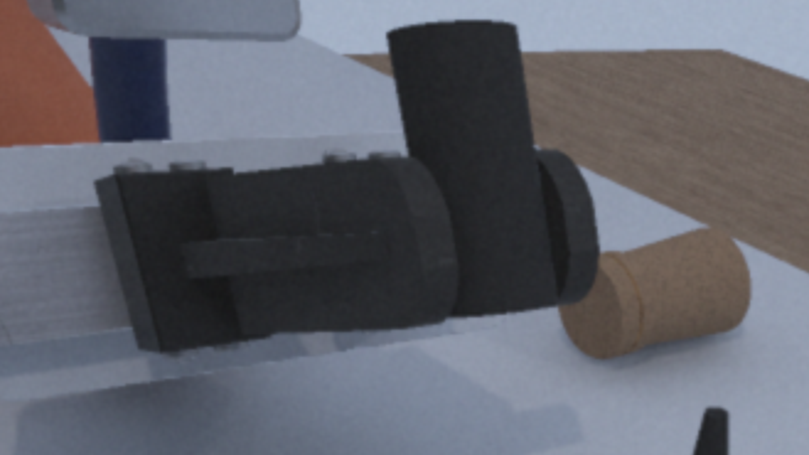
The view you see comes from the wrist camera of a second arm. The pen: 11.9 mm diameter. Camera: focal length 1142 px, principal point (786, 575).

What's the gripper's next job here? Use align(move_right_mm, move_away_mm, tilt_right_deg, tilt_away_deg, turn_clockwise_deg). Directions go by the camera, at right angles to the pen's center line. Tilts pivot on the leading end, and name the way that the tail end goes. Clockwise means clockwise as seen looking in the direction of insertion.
align(29.5, 6.5, 12, -17, 0)

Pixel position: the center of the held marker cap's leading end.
(498, 310)

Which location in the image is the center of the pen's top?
(717, 412)

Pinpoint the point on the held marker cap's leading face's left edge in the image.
(438, 316)

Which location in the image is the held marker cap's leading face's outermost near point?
(488, 316)

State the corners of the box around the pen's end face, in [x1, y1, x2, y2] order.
[704, 406, 729, 418]

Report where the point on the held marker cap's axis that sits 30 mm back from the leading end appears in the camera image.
(455, 49)

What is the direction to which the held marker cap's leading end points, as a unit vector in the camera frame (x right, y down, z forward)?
[0.09, 0.94, 0.32]

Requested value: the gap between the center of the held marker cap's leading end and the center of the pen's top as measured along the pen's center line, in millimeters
14.1 mm

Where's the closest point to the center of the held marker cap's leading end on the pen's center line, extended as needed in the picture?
(729, 317)

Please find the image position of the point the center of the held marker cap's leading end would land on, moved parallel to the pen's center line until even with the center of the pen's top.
(497, 412)
